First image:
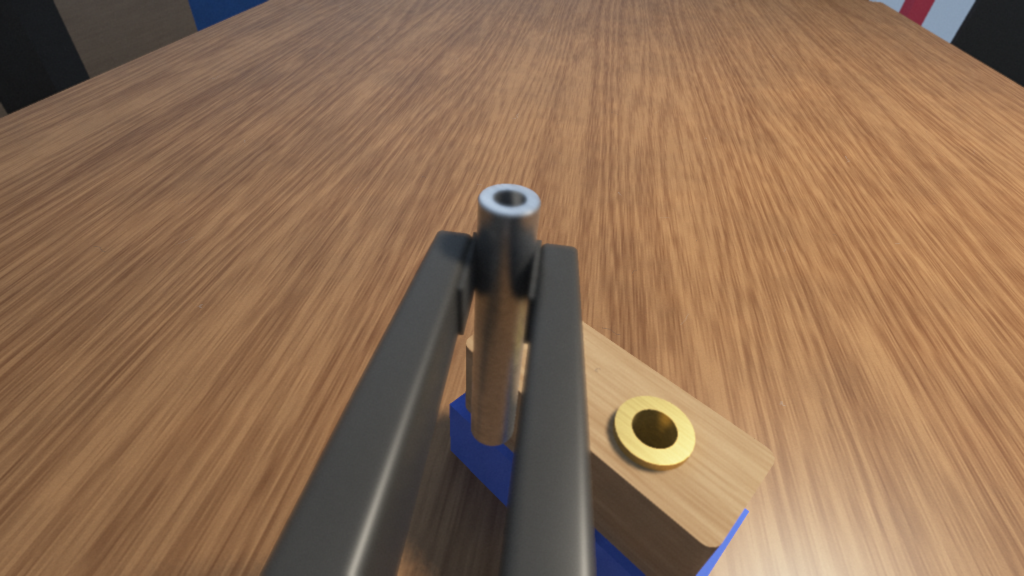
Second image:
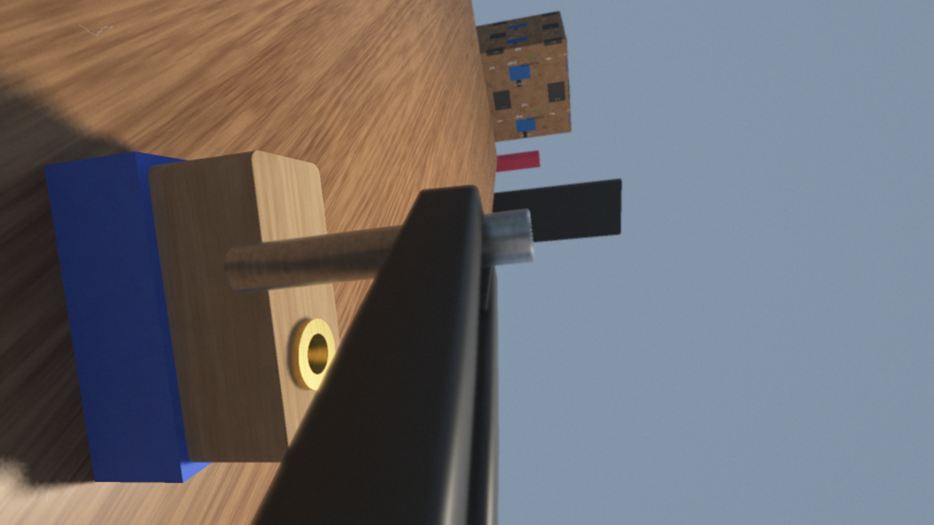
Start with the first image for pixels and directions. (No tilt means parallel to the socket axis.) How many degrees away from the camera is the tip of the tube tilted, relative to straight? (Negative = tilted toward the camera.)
-2°
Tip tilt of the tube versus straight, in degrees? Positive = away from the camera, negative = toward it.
-2°
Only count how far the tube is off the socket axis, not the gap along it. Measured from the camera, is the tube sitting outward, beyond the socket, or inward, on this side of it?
Inward
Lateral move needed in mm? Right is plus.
38.9 mm
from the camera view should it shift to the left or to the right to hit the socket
to the right
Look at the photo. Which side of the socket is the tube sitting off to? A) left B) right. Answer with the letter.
A
